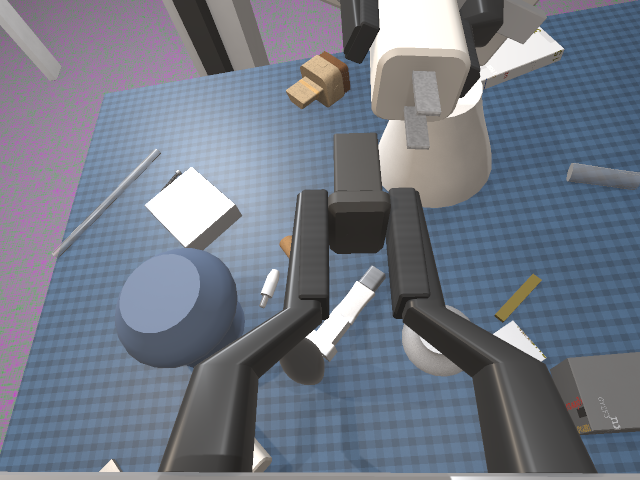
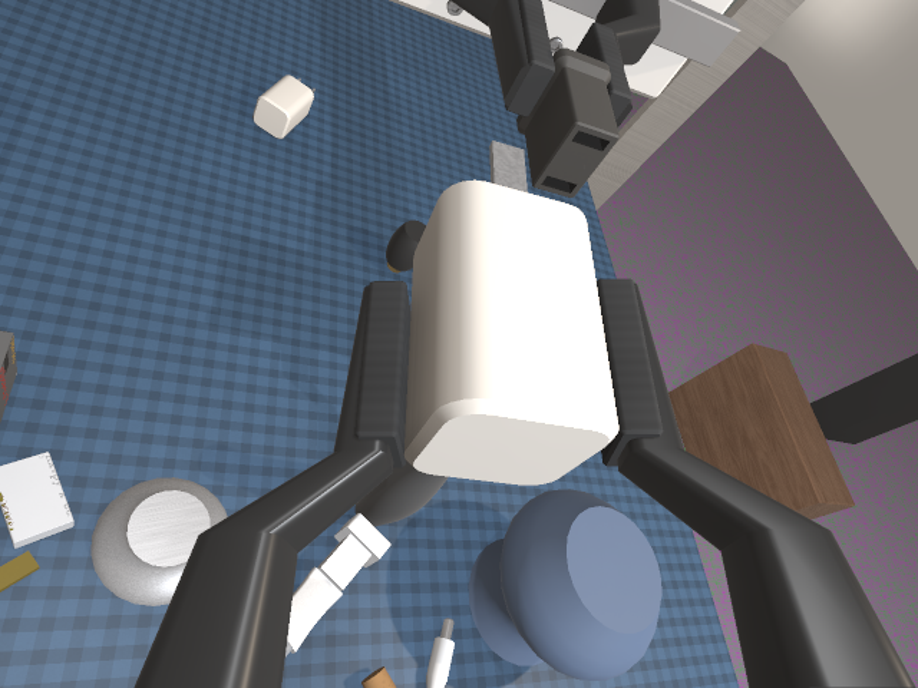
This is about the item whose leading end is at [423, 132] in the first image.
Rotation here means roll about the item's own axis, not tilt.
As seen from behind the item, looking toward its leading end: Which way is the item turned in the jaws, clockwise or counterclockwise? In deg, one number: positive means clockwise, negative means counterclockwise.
20
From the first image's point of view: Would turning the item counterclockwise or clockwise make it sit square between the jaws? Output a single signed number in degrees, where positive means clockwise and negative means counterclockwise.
20
